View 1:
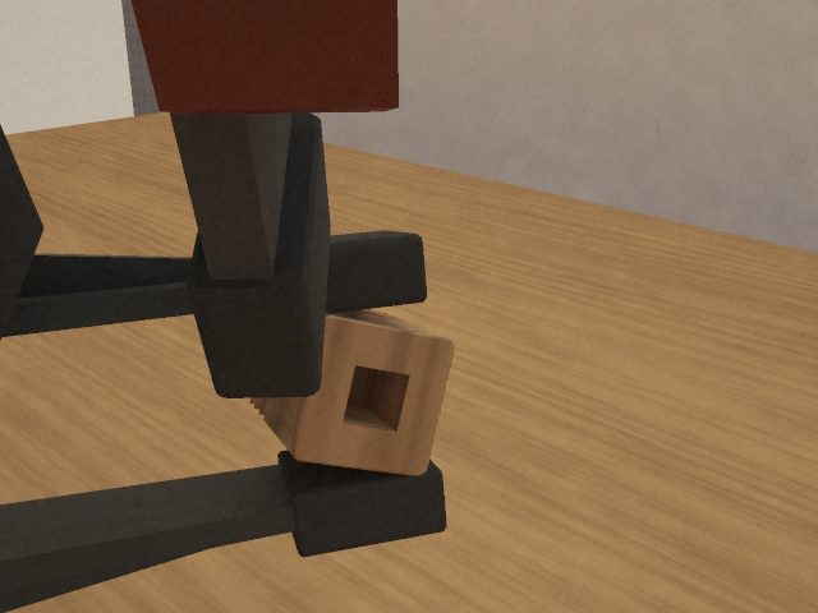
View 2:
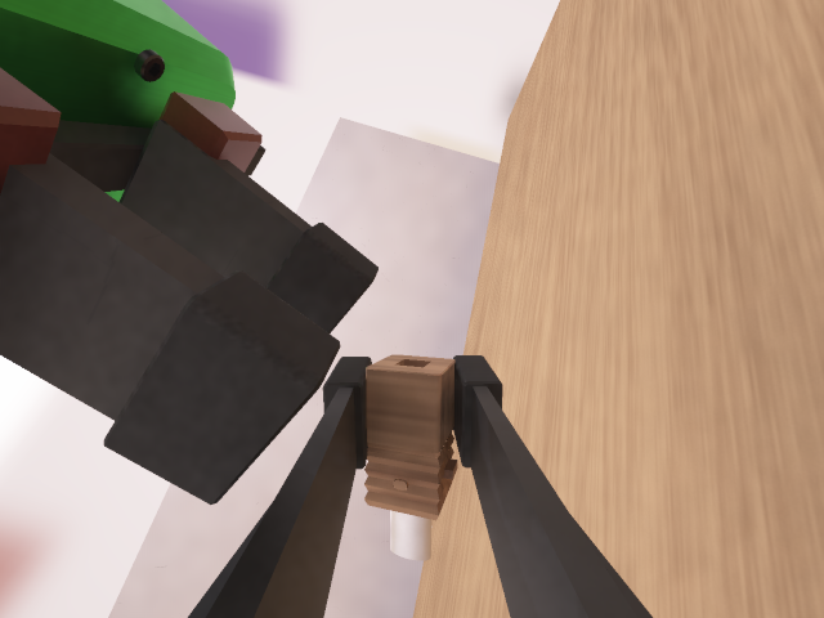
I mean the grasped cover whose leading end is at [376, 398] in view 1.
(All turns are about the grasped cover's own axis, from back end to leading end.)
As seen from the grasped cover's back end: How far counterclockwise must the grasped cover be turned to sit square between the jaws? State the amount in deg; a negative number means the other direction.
-19

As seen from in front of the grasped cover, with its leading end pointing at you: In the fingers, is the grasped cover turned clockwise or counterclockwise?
Clockwise

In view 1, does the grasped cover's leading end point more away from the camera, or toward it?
Toward
